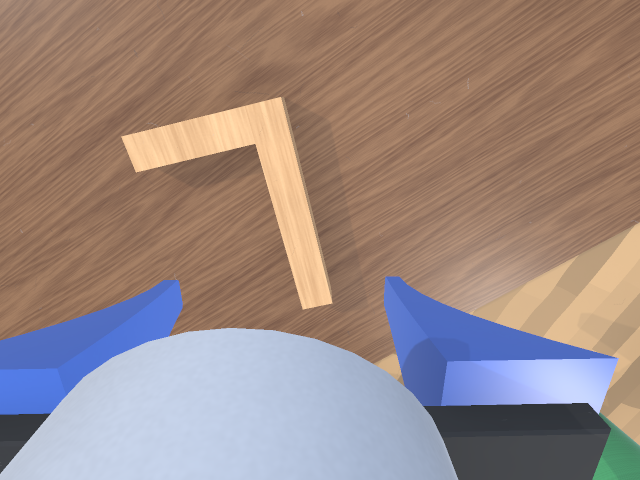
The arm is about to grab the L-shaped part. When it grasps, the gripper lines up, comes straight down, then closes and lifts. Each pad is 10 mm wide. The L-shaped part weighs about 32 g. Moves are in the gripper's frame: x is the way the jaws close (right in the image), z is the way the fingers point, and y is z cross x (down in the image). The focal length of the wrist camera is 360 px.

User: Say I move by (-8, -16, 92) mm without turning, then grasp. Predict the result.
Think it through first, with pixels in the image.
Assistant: Open fingertips: (222, 177) and (339, 176)
Their height above the table: 6 mm
Way in: clear.
The fingers overlap it by 12 mm from their tips.
Width at the pads: 19 mm
Once gripped, the pads press on it head-on.
Weight: about 32 g
Center of mass: (260, 185), 14 mm horizontally from the middle of where it's gripped
The pads can hold that.
Answer: It's held firmly, and lifts cleanly.

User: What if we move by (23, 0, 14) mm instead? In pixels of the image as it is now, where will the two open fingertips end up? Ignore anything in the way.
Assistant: (265, 270) and (445, 268)

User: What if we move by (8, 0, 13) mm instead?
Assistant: (218, 273) and (401, 270)

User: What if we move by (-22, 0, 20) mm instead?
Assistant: (136, 265) and (311, 263)

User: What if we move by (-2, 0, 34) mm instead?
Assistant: (206, 249) and (363, 247)

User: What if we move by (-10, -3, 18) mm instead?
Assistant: (167, 259) and (345, 256)

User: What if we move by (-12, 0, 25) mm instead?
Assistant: (172, 259) and (340, 256)

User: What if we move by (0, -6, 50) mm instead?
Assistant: (219, 220) and (363, 218)

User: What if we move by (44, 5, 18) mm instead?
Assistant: (326, 277) and (498, 275)
